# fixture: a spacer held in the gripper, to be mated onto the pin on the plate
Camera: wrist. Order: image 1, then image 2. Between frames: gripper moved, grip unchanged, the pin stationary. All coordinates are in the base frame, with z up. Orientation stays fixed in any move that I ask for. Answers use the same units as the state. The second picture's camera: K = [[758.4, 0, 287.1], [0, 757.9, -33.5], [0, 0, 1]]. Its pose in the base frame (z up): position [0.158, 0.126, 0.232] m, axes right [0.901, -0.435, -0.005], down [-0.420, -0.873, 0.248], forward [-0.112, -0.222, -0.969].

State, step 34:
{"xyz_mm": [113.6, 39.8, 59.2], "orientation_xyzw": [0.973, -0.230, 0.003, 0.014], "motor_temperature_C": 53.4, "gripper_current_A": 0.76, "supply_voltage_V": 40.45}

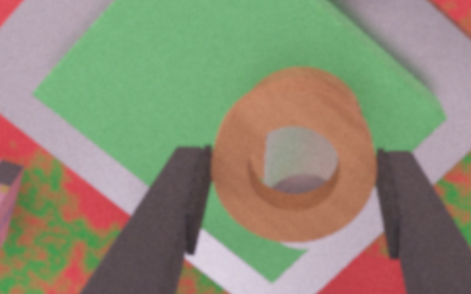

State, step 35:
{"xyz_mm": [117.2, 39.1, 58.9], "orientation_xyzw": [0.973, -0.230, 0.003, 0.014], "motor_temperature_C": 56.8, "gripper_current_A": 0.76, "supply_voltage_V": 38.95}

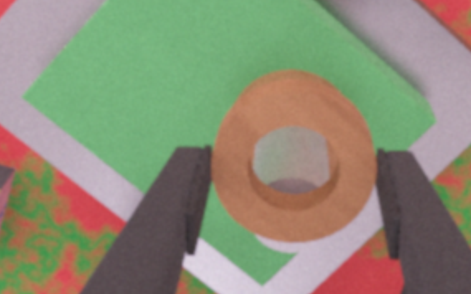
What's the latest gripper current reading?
0.76 A
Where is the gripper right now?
[117.2, 39.1, 58.9]
